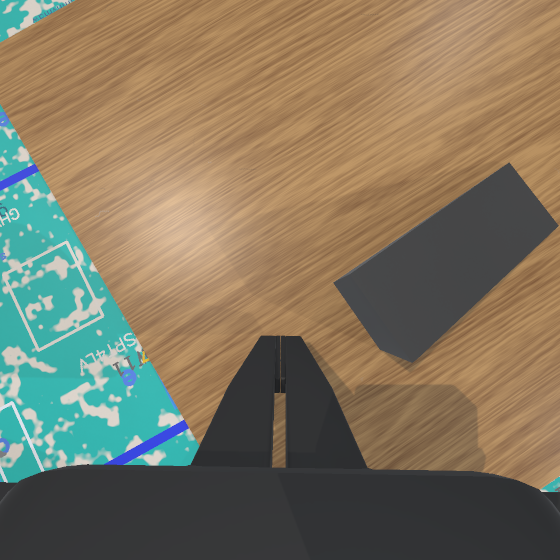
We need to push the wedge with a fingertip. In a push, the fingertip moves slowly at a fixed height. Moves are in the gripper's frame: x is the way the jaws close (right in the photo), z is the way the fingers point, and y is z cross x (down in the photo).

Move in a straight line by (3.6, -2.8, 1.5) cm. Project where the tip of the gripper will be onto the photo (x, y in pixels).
(360, 272)

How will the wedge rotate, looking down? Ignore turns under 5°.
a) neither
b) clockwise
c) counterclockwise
b
